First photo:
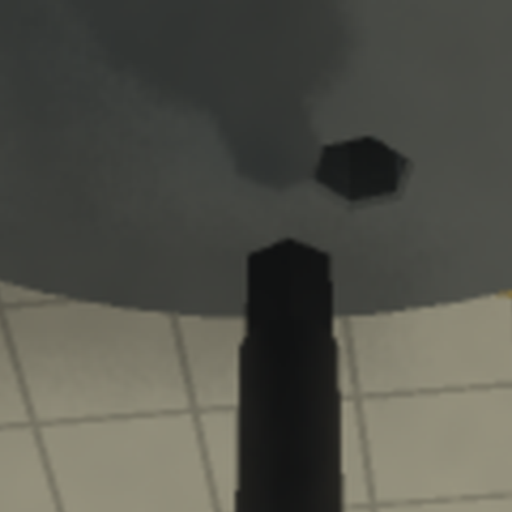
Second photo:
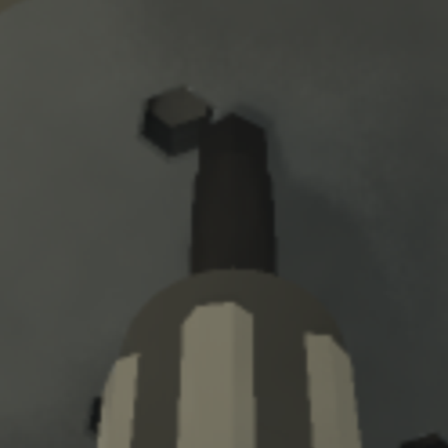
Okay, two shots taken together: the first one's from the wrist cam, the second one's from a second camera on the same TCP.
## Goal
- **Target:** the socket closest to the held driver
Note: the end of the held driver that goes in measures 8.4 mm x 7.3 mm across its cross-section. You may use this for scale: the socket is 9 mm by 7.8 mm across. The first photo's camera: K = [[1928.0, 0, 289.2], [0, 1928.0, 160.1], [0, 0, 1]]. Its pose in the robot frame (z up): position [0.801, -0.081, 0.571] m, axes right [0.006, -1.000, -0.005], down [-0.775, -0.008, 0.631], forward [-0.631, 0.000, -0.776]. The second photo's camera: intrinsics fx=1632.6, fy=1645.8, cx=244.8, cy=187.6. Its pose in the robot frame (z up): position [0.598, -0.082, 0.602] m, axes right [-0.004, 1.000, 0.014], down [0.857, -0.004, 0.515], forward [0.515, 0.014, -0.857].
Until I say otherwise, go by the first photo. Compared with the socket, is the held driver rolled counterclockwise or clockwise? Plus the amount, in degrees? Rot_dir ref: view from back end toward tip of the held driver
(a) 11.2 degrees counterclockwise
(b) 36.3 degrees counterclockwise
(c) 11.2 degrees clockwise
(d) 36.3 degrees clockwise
a

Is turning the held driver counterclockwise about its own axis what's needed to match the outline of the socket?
No

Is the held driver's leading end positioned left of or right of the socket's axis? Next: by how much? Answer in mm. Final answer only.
6.2 mm left

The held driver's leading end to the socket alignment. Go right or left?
Right

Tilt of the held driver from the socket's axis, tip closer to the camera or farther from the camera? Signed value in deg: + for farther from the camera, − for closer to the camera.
4.1

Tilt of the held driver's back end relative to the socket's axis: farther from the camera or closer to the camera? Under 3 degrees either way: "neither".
Closer

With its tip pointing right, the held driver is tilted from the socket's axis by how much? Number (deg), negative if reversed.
-1.7

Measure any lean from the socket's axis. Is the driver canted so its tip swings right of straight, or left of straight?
Left

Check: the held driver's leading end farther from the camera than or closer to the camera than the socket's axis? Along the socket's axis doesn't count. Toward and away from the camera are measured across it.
Farther

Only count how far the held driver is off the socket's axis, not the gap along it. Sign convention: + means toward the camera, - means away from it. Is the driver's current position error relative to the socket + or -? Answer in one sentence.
The error is -.
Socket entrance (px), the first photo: (360, 173)
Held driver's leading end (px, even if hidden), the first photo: (289, 267)
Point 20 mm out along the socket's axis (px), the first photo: (359, 346)
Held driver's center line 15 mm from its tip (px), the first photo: (289, 397)
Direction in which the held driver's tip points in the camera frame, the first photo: [0.00, -0.67, 0.74]
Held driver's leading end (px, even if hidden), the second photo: (232, 145)
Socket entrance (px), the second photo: (177, 124)
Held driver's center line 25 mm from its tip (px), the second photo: (233, 262)
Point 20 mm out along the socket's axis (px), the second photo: (177, 196)
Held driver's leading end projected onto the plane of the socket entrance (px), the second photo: (230, 111)
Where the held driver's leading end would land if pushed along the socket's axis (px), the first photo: (292, 183)

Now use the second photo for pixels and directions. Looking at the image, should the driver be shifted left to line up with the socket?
Yes

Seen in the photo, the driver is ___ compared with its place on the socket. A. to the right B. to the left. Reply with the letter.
A
